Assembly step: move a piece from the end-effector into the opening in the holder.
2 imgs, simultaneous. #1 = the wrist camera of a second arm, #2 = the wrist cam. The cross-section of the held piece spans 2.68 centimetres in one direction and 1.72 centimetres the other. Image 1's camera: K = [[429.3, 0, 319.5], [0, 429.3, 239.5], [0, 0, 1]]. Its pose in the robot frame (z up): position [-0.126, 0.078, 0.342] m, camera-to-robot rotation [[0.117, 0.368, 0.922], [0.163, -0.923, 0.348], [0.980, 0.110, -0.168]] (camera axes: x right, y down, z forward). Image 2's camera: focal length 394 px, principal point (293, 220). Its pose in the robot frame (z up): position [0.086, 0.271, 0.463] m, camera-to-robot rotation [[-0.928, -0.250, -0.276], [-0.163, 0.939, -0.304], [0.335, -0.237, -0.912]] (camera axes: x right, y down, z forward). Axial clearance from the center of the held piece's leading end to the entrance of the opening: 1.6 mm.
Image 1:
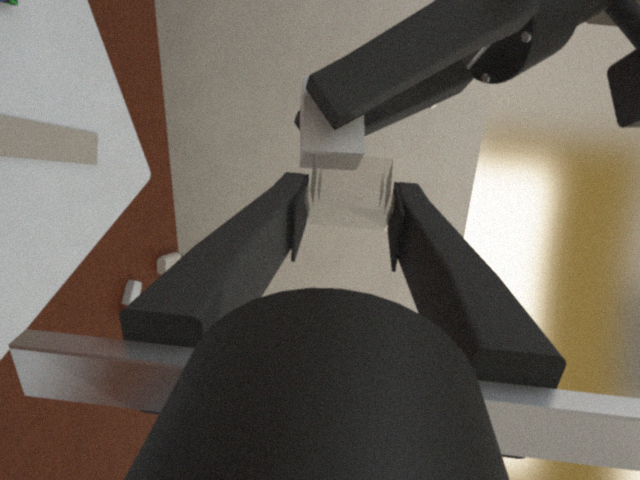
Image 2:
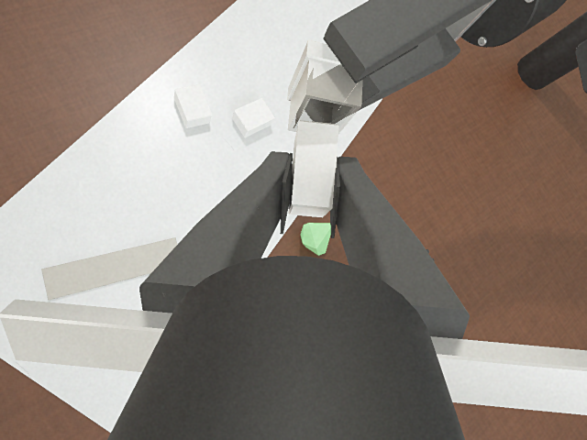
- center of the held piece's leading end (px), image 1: (331, 162)
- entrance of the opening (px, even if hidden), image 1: (352, 167)
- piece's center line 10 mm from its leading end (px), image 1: (331, 141)
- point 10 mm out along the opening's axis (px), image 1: (354, 147)
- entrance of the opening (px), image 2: (321, 119)
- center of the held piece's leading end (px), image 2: (315, 132)
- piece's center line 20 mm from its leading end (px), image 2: (311, 174)
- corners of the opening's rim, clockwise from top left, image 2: (310, 99), (352, 108), (330, 136), (294, 129)
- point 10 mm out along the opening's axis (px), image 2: (320, 140)
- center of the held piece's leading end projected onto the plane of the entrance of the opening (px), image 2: (315, 128)
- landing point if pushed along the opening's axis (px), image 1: (330, 165)

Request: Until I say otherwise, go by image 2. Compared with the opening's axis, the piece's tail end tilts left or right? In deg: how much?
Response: 0.1 degrees right

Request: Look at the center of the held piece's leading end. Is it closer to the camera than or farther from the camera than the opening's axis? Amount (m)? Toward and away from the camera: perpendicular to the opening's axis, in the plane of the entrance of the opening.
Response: 0.0093 m farther

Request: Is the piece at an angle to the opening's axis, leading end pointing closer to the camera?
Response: yes

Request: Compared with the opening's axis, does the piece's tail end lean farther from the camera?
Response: yes

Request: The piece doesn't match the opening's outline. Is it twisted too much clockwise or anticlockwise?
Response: anticlockwise

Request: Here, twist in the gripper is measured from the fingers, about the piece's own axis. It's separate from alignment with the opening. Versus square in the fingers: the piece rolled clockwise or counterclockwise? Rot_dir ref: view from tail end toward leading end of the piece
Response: clockwise

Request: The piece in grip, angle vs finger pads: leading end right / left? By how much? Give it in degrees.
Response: 0.0 degrees

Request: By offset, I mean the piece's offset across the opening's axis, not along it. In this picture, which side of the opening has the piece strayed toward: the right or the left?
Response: It has strayed toward the left.

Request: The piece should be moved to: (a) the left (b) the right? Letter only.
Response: b

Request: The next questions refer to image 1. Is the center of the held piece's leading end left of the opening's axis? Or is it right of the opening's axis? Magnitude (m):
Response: 0.0096 m left

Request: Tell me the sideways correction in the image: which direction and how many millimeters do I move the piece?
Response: Right, 9.6 mm
